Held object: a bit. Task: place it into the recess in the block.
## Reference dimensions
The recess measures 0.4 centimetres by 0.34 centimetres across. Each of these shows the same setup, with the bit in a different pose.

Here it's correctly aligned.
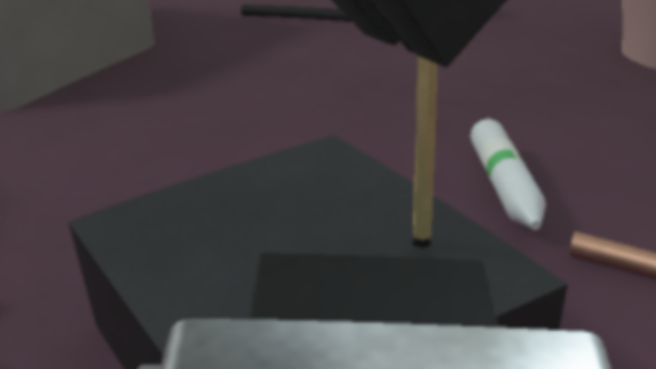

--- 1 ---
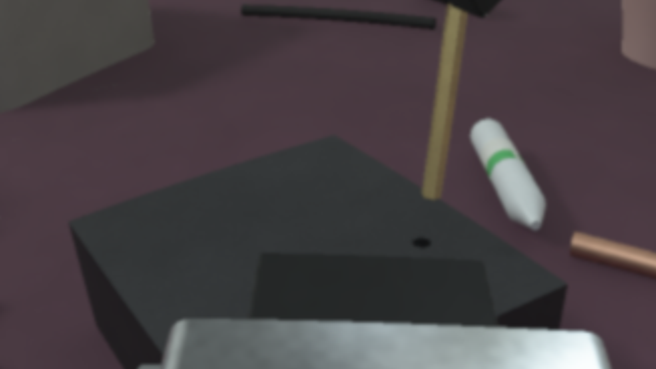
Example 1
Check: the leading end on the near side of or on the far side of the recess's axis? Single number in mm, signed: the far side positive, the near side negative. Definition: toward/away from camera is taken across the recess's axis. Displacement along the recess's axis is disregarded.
1
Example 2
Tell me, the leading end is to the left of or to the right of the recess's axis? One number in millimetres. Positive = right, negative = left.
1
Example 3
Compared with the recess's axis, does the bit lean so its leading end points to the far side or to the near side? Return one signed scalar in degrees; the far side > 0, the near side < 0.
-6
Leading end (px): [431, 196]

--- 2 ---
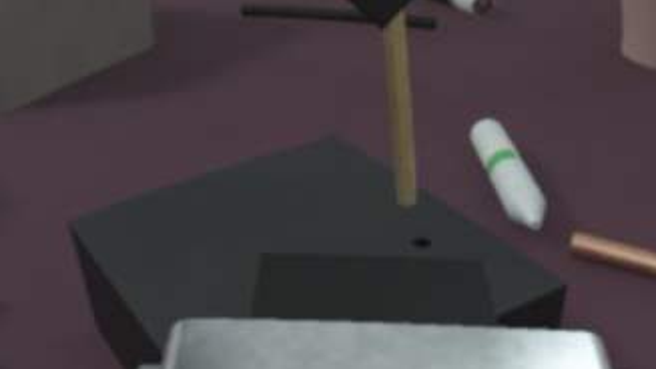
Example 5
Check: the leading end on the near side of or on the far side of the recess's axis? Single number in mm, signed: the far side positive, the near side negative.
-1
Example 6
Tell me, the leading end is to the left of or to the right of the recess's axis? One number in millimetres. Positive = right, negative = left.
-3
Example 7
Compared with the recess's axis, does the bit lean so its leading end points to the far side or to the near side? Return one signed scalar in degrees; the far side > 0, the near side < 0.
3
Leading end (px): [407, 202]

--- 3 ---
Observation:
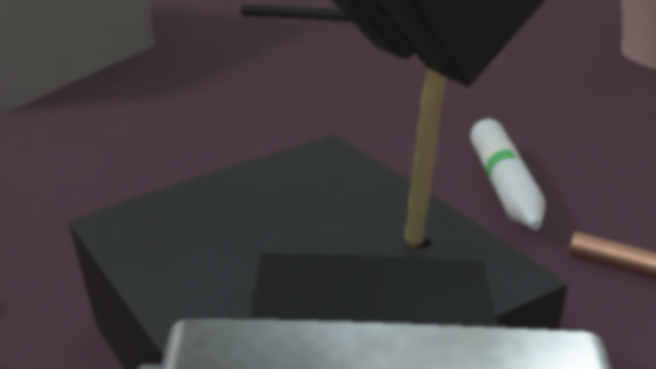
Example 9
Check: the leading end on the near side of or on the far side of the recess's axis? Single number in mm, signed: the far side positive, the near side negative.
0
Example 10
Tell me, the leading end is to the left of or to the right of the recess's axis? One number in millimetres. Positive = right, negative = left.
-1
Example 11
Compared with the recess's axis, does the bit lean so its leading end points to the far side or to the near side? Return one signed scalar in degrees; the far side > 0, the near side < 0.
4
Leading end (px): [413, 240]

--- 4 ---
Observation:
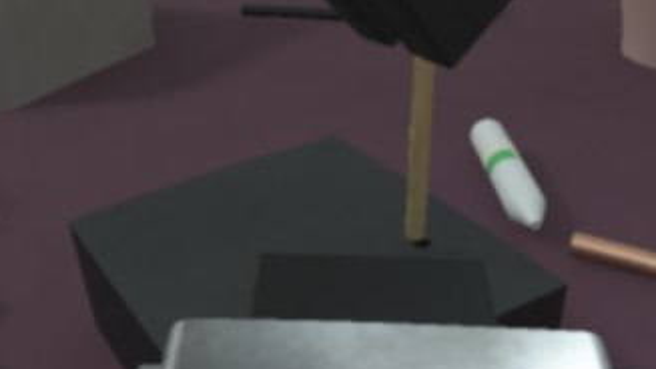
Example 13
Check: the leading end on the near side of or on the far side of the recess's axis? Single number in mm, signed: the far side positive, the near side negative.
-2
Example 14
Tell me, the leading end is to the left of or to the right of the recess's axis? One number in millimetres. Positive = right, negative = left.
-1
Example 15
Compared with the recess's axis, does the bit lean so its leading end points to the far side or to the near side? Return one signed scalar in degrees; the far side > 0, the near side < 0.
2
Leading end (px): [414, 236]

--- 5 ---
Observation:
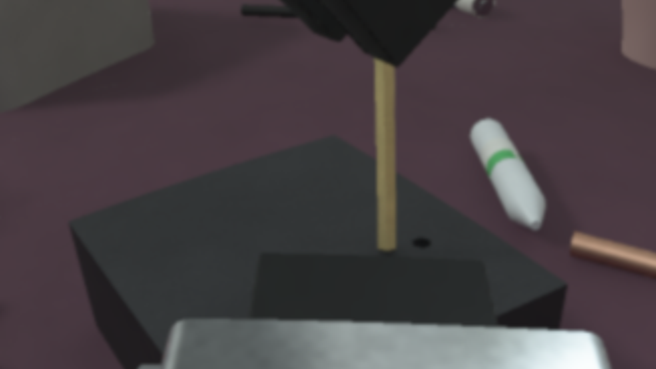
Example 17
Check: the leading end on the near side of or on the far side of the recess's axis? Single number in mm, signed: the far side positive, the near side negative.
-3
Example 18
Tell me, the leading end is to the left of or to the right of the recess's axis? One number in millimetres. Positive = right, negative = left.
-6
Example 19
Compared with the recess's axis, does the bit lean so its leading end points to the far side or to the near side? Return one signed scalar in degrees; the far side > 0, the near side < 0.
-16
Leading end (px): [387, 248]
